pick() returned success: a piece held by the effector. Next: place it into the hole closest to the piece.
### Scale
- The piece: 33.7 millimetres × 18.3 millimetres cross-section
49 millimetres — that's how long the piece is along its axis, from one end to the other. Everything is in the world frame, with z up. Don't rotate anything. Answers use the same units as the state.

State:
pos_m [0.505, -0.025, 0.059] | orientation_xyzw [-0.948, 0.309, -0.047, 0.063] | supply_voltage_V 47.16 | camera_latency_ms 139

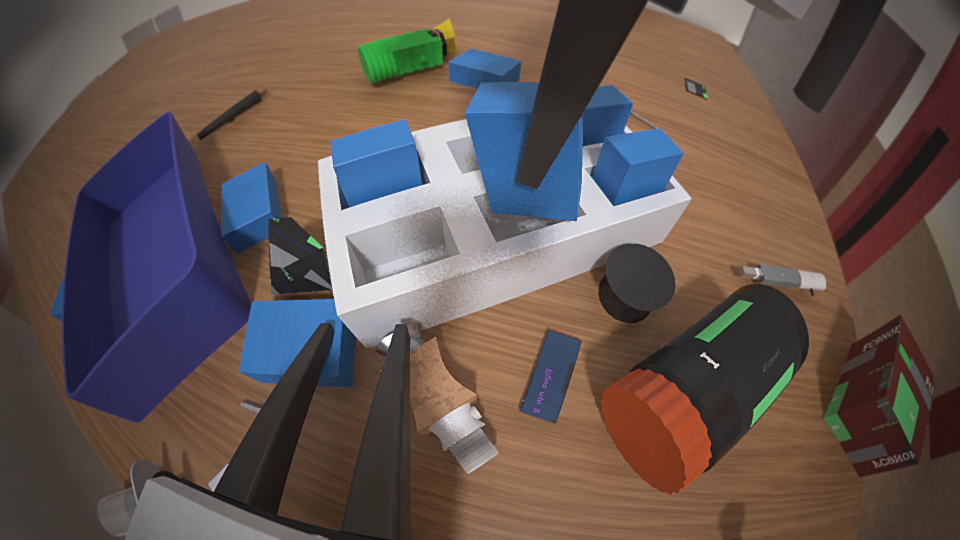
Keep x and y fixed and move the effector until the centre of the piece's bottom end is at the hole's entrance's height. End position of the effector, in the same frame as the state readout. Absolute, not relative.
[0.505, -0.025, 0.055]
